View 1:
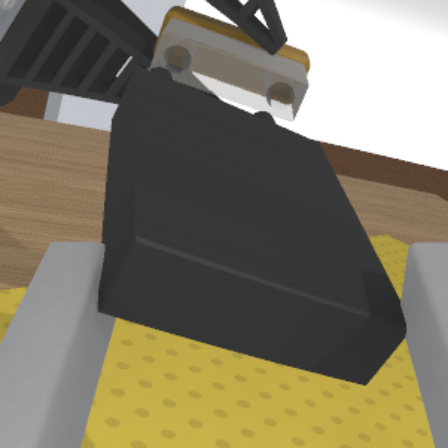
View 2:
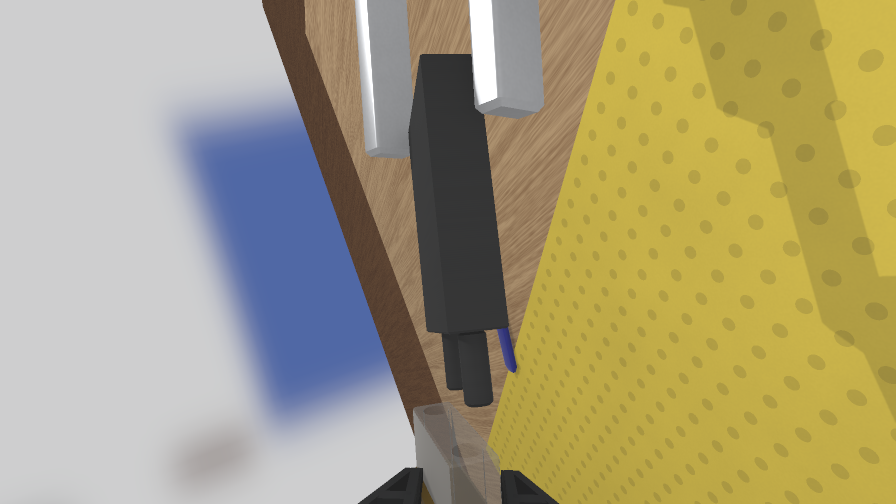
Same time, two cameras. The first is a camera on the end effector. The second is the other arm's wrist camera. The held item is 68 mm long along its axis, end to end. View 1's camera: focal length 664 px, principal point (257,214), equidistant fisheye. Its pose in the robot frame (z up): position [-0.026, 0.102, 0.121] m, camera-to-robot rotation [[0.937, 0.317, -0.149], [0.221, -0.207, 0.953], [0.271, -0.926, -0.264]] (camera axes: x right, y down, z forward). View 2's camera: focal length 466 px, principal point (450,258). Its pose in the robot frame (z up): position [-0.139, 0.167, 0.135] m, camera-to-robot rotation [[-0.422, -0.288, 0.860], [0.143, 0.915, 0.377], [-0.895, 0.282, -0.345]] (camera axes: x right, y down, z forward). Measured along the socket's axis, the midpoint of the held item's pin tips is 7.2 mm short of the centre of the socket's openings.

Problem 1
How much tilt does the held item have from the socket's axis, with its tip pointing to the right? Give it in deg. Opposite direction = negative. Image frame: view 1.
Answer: -10
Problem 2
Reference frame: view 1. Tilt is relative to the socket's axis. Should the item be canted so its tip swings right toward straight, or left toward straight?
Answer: Right
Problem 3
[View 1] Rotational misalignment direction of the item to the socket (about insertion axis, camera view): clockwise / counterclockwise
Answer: clockwise
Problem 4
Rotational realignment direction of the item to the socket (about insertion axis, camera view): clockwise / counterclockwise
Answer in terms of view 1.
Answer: counterclockwise
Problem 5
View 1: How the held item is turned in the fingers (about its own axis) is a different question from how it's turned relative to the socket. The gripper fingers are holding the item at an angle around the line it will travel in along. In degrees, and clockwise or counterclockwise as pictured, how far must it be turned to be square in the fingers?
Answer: 28 degrees, counterclockwise
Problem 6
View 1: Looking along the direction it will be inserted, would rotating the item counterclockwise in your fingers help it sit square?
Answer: Yes
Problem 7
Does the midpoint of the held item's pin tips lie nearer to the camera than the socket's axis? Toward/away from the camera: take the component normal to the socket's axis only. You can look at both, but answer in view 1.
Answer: No
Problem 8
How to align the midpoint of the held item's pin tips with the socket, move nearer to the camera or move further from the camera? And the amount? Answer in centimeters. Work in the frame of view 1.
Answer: 0.34 cm nearer
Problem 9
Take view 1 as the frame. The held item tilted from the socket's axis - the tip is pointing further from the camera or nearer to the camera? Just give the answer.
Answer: Nearer
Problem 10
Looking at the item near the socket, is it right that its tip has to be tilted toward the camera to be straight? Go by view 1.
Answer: No
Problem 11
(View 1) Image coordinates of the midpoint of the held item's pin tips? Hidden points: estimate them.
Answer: (210,100)
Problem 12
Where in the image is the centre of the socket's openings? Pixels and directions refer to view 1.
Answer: (229,77)
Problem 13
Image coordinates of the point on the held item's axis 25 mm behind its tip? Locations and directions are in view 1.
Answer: (224,156)
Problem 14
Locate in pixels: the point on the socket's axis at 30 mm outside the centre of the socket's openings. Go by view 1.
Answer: (221,127)
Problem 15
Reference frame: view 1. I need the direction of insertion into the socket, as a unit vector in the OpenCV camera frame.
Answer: [0.00, -0.48, 0.88]
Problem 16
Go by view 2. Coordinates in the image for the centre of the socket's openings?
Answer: (449,428)
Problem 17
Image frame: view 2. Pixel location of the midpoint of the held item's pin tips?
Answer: (467,395)
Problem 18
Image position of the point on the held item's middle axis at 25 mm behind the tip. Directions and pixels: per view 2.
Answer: (455,281)
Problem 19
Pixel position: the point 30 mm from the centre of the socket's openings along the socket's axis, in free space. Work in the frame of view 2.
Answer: (440,292)
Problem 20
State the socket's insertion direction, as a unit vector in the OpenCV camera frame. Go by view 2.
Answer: [0.06, 1.00, 0.04]
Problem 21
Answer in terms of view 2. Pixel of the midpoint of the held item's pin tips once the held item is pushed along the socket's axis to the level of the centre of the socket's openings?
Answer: (469,428)
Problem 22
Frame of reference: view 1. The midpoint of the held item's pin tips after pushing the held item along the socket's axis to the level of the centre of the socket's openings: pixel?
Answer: (212,90)
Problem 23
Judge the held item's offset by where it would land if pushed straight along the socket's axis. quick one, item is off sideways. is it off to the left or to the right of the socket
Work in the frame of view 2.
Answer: to the right
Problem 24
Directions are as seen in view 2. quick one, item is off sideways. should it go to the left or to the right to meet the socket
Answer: to the left
